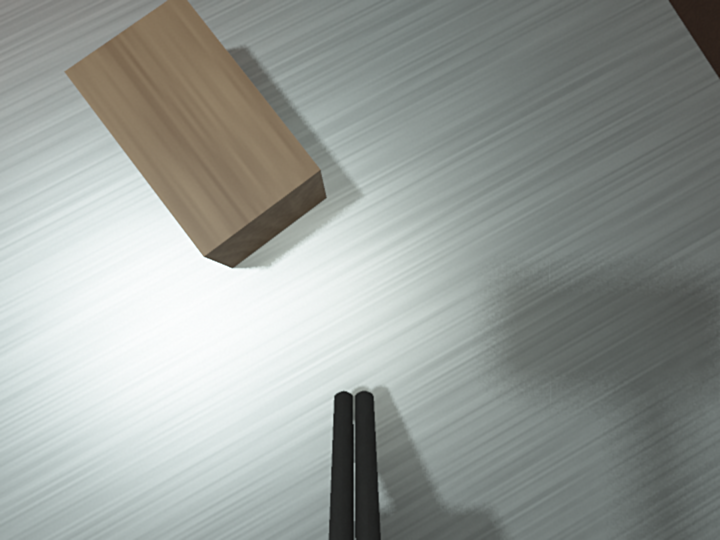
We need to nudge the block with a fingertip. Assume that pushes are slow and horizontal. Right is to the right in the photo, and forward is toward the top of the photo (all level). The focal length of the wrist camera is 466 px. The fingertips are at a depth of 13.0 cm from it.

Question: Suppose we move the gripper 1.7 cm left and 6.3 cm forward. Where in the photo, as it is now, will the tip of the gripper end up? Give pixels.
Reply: (294, 178)

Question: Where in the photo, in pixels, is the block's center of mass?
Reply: (208, 141)

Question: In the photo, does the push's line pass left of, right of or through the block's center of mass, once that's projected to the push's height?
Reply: Right of it

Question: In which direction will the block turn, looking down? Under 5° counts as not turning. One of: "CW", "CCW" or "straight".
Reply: CCW
